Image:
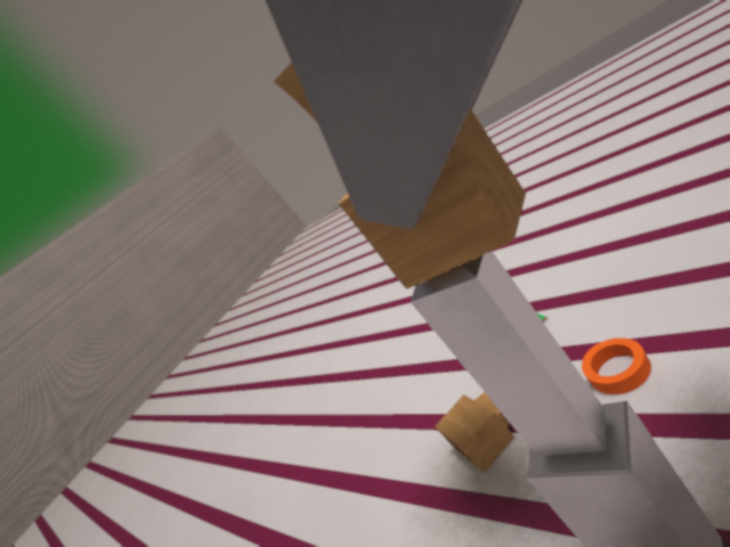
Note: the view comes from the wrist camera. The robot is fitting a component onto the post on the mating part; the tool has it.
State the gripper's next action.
Tilt the component's top 4° closer to the camera, pivoting on its bottom. Turn it 2° clockwise, as seen from its top. Shift the component 6.3 mm left and 0.9 mm farther from the camera. Then push it straight on.
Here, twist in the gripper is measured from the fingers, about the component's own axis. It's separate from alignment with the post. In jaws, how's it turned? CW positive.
-2°
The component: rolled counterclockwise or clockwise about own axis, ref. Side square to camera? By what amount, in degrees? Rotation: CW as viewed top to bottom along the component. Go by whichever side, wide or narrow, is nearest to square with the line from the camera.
26° clockwise
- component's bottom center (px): (465, 241)
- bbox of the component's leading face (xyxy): [403, 191, 527, 291]
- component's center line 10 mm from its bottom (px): (435, 200)
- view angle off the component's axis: 71°
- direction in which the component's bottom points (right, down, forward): [0.61, 0.75, 0.25]
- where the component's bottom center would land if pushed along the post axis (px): (470, 248)
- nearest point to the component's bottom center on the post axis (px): (437, 259)
